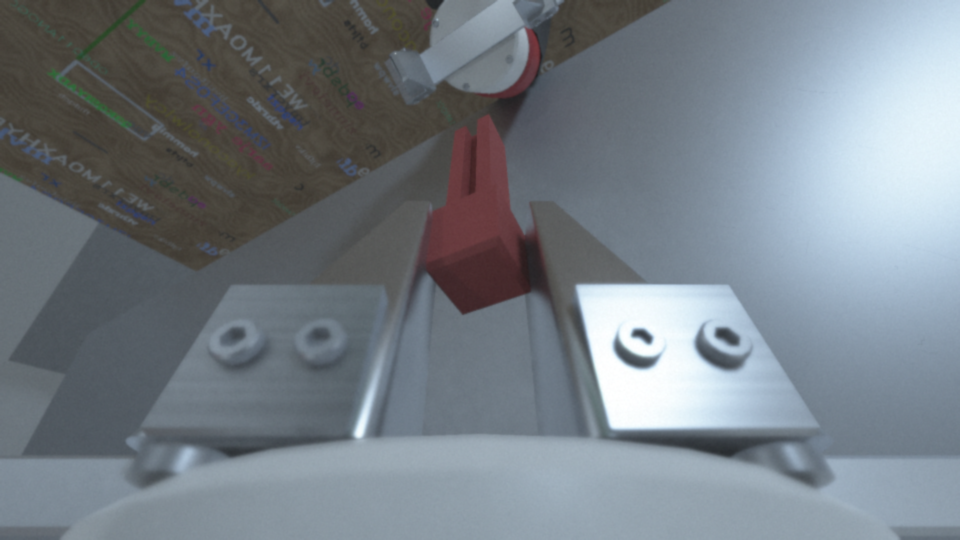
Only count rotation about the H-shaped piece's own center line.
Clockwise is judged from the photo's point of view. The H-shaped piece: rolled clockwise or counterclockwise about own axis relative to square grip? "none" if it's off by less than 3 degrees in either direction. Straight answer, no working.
Counterclockwise
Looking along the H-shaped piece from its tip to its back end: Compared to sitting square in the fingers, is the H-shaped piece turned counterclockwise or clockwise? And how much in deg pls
Clockwise, 27.0 degrees
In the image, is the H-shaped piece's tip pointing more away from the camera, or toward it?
Away
